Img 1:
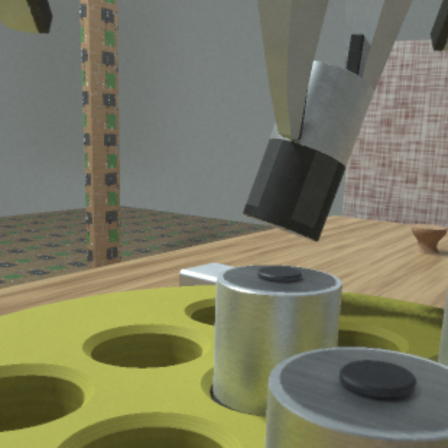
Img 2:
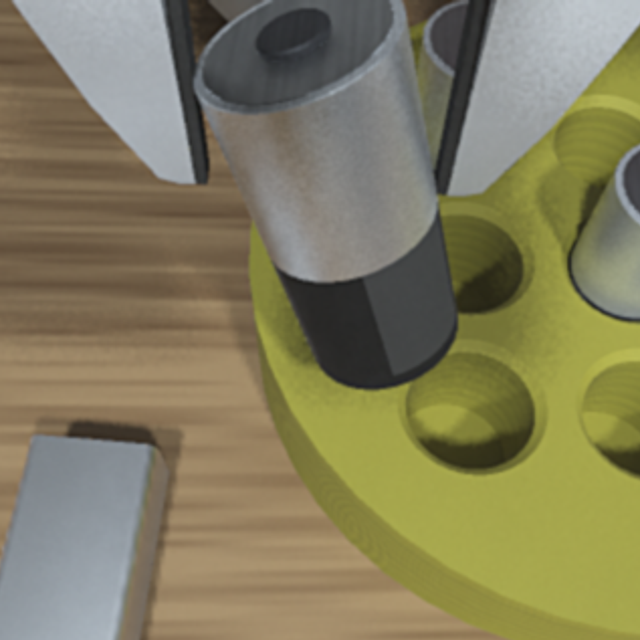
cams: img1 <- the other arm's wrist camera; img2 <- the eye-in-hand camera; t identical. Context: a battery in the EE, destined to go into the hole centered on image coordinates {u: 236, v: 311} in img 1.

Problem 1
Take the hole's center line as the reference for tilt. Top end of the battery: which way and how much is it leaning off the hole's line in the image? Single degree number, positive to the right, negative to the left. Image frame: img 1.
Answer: 18°

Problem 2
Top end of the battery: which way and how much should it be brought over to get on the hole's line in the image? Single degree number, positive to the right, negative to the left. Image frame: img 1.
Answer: -18°

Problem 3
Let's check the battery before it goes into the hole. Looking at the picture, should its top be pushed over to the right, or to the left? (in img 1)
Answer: Left

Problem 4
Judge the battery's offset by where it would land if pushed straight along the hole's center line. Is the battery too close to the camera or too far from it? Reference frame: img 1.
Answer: Too far

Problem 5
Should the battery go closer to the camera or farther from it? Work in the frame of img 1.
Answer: Closer

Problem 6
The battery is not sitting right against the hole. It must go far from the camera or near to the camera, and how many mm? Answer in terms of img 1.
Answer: Near to the camera, by 17 mm.

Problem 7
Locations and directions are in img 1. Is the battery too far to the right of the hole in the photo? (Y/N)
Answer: Y

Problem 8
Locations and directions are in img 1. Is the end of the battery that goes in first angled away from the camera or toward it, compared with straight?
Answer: toward
